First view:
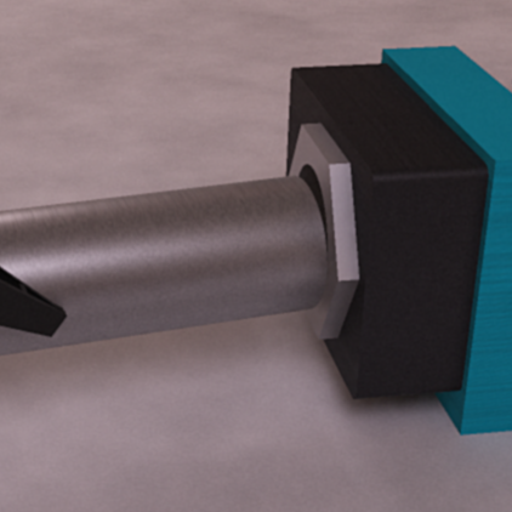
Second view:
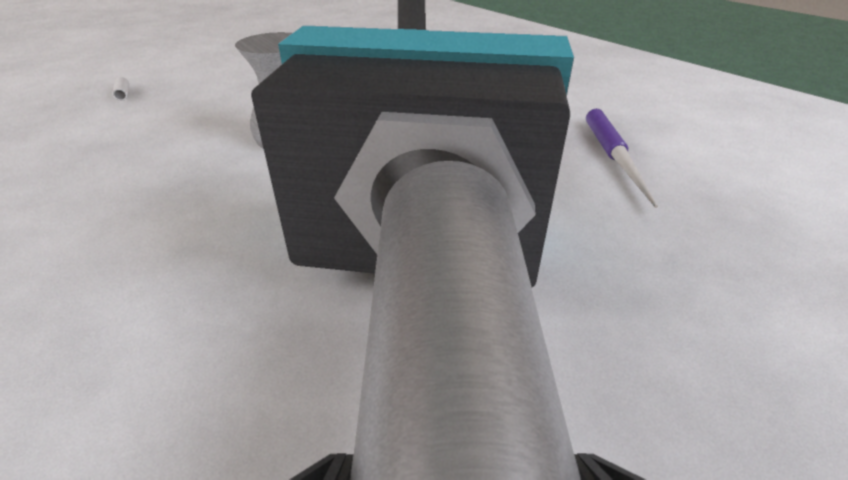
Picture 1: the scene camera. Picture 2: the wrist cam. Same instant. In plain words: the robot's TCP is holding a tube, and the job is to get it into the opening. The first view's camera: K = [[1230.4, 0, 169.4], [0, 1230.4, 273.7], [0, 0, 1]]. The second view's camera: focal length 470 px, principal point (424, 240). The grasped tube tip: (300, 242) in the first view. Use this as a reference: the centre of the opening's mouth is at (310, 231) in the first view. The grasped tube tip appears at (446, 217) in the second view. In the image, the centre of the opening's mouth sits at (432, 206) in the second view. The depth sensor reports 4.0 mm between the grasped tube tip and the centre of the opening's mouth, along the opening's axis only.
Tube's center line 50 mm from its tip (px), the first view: (131, 265)
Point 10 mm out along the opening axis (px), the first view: (276, 233)
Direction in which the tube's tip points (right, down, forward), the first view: [0.96, -0.13, 0.25]
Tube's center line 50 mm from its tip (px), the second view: (455, 350)
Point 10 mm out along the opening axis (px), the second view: (427, 225)
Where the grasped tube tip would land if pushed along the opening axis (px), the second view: (447, 210)
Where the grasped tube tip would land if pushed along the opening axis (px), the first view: (313, 241)
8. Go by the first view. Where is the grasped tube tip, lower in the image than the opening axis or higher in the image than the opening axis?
Lower
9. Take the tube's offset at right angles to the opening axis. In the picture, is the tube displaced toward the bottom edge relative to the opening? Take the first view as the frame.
Yes
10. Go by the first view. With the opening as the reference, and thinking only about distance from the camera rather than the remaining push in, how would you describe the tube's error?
Closer to the camera than the target
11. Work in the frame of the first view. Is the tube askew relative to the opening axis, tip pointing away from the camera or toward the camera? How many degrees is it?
Away, 7°
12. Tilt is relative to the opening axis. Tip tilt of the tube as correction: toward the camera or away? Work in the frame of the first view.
As correction, the tip should be tilted 7° toward the camera.
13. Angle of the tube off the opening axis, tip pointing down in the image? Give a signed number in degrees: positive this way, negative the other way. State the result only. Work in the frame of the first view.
-4
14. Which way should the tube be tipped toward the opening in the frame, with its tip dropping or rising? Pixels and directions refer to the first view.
dropping
